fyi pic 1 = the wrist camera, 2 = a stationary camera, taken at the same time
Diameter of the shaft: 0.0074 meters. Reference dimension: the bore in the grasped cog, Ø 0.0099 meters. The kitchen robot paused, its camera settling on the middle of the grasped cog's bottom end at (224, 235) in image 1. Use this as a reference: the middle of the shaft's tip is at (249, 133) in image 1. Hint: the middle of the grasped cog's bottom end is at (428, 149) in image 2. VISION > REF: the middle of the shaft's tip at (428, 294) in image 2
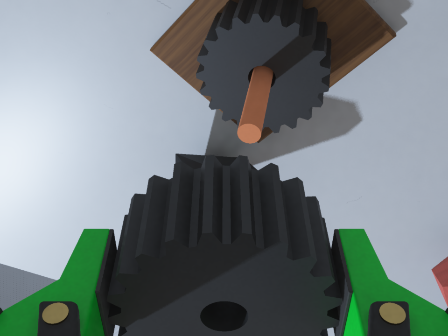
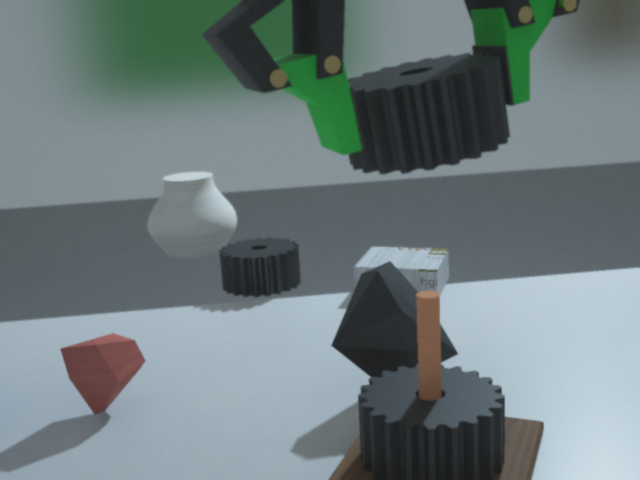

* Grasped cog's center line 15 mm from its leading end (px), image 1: (224, 284)
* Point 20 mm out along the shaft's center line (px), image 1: (239, 174)
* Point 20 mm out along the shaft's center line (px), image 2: (426, 233)
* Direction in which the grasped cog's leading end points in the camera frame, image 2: [0.21, 0.92, 0.32]
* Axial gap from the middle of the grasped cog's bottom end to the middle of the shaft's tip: 46.8 mm
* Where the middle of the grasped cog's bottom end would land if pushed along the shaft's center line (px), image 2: (432, 297)
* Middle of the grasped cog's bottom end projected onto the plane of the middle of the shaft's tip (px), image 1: (249, 125)
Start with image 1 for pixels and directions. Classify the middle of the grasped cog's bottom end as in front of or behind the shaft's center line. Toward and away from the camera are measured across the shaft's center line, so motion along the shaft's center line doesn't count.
In front
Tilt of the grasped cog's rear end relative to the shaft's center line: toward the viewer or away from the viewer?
Toward
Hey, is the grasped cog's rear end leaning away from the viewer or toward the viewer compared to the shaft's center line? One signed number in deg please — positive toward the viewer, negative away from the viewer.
3
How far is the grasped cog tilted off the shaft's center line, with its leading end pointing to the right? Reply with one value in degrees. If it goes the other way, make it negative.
-9
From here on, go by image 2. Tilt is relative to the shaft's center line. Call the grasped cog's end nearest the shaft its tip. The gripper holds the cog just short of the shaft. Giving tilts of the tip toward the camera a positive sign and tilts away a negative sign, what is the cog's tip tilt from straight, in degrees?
-6°
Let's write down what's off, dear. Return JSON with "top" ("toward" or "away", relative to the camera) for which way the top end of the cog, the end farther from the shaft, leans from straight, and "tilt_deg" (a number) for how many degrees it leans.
{"top": "toward", "tilt_deg": 6}
